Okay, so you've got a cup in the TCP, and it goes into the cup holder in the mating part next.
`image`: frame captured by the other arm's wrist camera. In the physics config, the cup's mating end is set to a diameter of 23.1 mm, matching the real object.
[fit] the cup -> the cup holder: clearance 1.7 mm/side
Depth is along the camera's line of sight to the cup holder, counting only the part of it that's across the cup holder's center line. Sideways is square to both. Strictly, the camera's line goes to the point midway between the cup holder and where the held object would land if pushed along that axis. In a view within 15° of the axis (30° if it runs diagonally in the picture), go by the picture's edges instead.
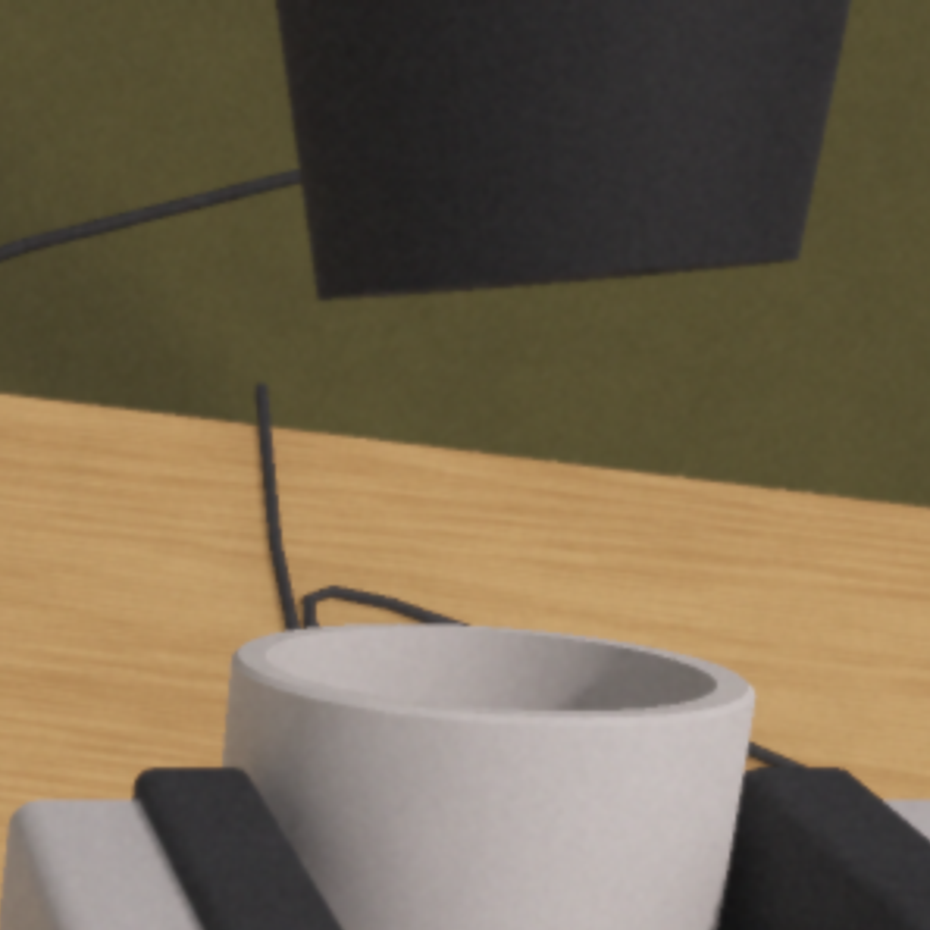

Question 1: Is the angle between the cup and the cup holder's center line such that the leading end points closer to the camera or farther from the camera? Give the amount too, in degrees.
Closer, 2.3 degrees
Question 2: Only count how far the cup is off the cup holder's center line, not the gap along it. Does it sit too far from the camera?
No.
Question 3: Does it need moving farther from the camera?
Yes.
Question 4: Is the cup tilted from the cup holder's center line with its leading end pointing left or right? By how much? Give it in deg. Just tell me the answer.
Right, 5.5 degrees
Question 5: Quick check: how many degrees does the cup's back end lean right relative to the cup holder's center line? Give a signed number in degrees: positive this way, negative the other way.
-5.5
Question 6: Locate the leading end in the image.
(548,280)
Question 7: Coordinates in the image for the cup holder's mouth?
(483,665)
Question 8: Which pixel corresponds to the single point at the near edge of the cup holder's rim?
(477,707)
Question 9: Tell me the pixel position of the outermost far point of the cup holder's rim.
(488,631)
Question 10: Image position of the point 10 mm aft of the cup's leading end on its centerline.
(553,79)
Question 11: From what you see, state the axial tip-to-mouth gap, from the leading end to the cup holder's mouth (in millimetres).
23.8 mm
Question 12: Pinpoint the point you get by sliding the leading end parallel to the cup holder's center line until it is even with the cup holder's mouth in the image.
(492,722)
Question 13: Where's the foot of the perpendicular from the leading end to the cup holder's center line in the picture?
(532,274)
